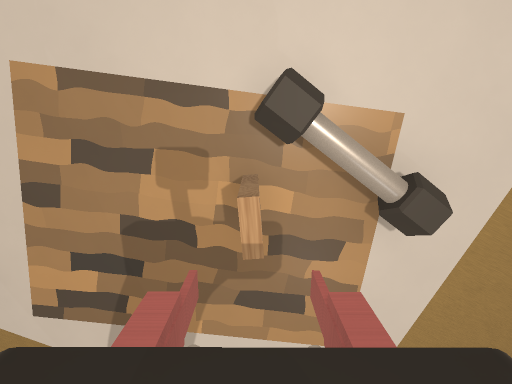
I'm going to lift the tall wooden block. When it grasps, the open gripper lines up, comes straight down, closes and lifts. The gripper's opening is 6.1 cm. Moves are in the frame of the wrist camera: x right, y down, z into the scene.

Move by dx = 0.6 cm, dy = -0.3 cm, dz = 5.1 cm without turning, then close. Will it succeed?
Yes
